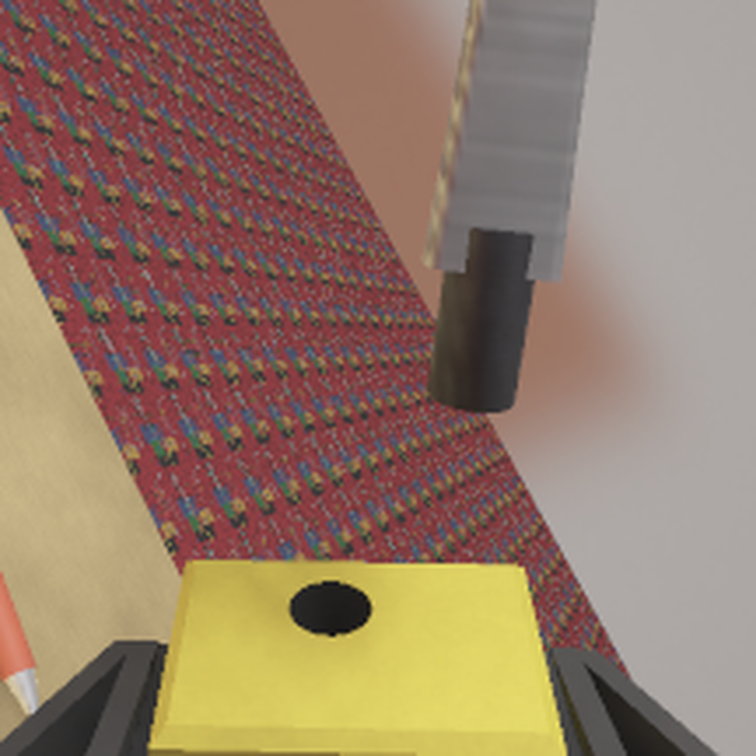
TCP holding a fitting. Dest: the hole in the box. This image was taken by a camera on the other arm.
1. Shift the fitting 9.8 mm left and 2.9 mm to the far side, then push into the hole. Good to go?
Not yet. Tilt the fitting's back end 5° left and 12° to the near side, pivoting on its tip. Then make that move, and push it straight in.
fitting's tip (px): (469, 399)
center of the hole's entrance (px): (330, 607)
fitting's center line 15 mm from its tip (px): (503, 184)
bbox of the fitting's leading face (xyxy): [426, 385, 514, 414]
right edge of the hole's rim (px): (372, 610)
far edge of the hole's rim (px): (333, 581)
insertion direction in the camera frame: [0.01, 0.89, 0.45]
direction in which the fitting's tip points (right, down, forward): [-0.10, 0.96, 0.27]
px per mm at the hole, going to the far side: 8.1
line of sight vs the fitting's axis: 73°
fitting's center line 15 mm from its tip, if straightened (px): (484, 193)
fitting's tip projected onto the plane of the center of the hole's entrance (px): (453, 639)
